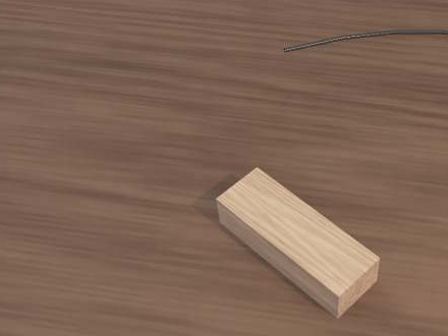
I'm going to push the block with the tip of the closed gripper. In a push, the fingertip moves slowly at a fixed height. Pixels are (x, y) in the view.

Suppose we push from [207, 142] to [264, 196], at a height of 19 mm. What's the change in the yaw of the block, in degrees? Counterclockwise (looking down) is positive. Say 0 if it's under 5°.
0
